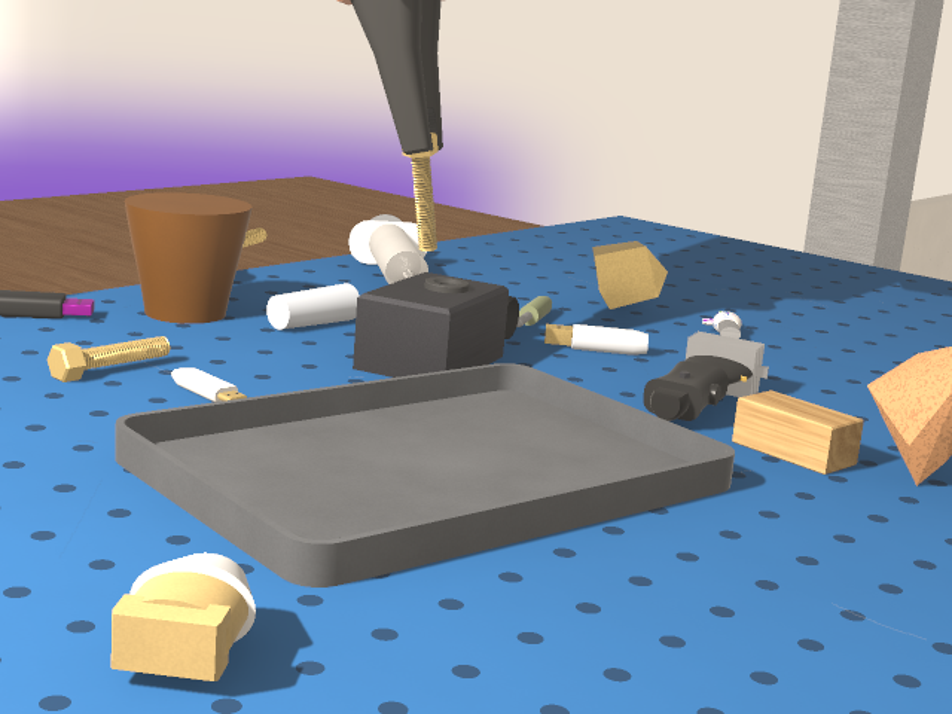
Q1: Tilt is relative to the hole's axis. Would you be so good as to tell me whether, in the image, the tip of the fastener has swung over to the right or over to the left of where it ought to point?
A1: It has swung 9° over to the right.

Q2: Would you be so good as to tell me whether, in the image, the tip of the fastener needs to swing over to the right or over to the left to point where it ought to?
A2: It needs to swing 9° over to the left.

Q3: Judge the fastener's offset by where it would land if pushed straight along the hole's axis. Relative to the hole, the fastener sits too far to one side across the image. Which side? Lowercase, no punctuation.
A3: left

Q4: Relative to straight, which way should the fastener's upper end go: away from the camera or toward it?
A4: Its upper end should go away from the camera.

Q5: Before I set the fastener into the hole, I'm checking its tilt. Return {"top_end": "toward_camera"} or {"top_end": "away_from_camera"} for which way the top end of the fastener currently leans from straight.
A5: {"top_end": "toward_camera"}
